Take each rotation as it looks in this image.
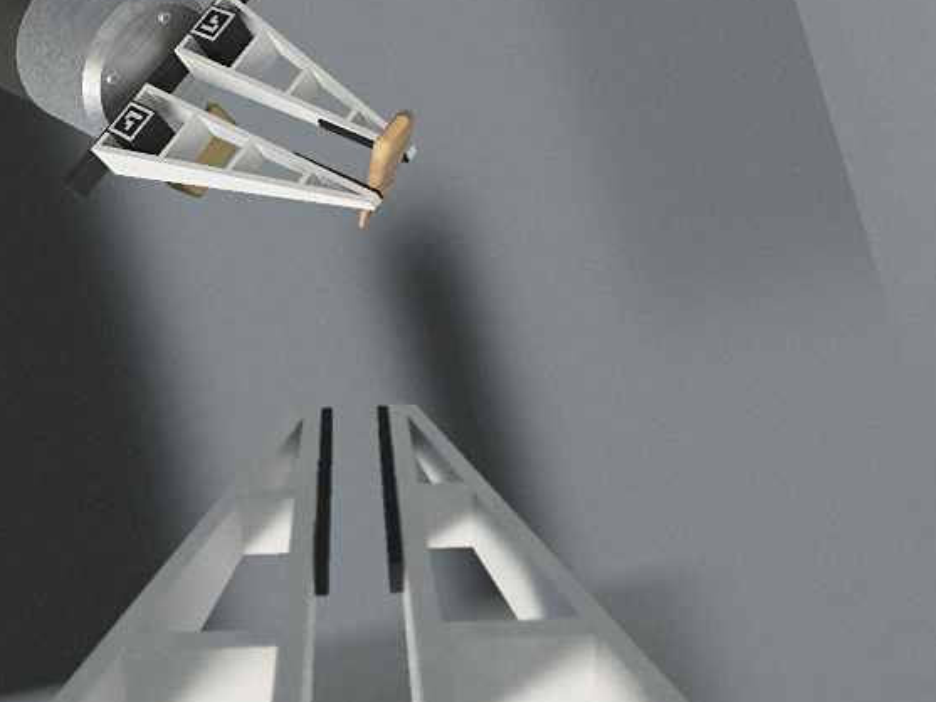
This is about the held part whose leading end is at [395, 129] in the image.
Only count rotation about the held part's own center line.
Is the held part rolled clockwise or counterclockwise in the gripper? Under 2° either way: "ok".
Clockwise
